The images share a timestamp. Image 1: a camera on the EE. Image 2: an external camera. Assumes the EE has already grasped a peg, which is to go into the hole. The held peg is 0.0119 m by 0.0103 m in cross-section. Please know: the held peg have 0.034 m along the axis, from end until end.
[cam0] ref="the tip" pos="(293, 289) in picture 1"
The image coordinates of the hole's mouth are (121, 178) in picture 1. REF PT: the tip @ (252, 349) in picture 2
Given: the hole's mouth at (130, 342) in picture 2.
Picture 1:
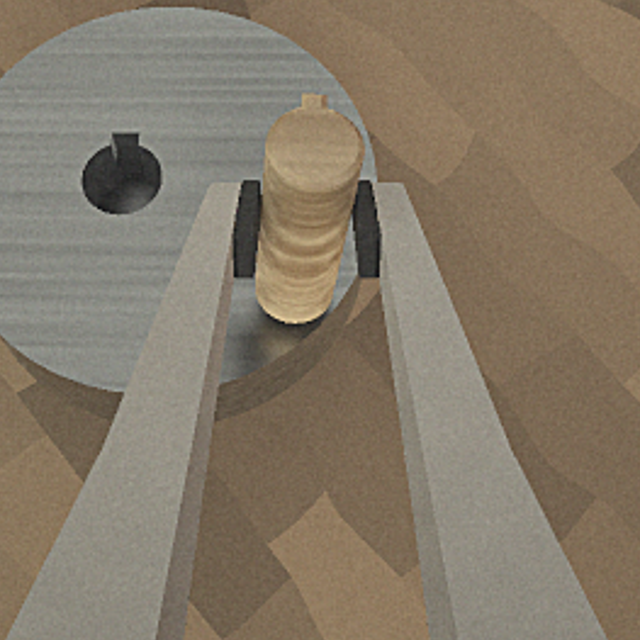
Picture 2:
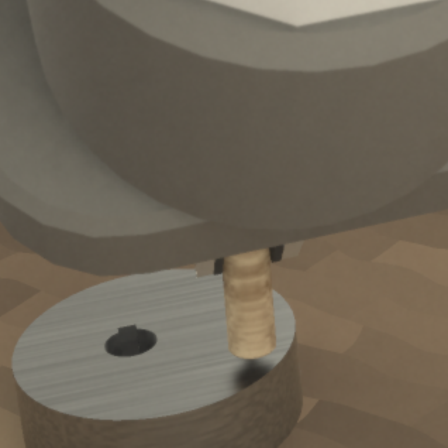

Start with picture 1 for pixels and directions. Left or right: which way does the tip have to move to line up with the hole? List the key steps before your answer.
Tip at (293, 289), hole at (121, 178)
Gap along the axis ≈ 3.1 mm
Pushed straight in, it lands at (293, 298)
Its miss has a component of 153.4 px right
Scale that way ≈ 7.21 px/mm
Offset = 153.4 / 7.21 = 21.3 mm
Final answer: Left
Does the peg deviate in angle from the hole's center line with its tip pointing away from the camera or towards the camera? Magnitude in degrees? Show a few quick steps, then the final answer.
If it were straight, the peg would be seen about 22° from end-on
It's seen about 27° from end-on
Its back end leans 27 - 22 = 5° away from the camera, so its tip points towards the camera
Final answer: Towards, 5°
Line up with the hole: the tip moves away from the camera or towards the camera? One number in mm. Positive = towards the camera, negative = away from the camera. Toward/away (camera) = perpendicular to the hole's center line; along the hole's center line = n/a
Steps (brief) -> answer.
Picture 1: tip at (293, 289), hole at (121, 178)
Picture 2: tip at (252, 349), hole at (130, 342)
Let g be the gap along the axis, d the offset away from picture 1's camera, and s the offset to the right in picture 1
s ≈ 21.3 mm
In picture 1 it looks -20.2 mm out along the axis: 0.49 g + 0.86 d - 0.13 s = -20.2
In picture 2 it looks -5.8 mm out along the axis: 0.87 g + 0.49 d + 0.1 s = -5.8
Solving: g = 3.4 mm, d = -22.2 mm
Final answer: -22.2
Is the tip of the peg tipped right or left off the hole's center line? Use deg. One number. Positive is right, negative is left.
-3
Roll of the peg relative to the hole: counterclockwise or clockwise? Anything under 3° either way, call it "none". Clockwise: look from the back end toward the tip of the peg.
none
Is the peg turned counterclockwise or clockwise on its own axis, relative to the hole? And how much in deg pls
Clockwise, 1°
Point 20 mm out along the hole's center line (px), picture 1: (101, 103)
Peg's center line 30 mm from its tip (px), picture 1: (312, 163)
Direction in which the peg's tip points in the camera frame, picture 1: [-0.08, 0.58, 0.81]
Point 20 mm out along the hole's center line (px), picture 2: (119, 262)
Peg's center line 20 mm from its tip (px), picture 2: (245, 262)
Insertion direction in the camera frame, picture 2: [0.08, 0.95, 0.31]
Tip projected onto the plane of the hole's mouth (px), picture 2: (254, 362)
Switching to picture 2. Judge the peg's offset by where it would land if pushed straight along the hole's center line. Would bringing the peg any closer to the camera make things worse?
Yes
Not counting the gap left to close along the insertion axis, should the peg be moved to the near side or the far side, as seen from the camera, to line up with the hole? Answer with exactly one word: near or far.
far
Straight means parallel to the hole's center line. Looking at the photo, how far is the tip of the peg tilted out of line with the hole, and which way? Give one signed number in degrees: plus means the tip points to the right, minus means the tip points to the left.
-2°
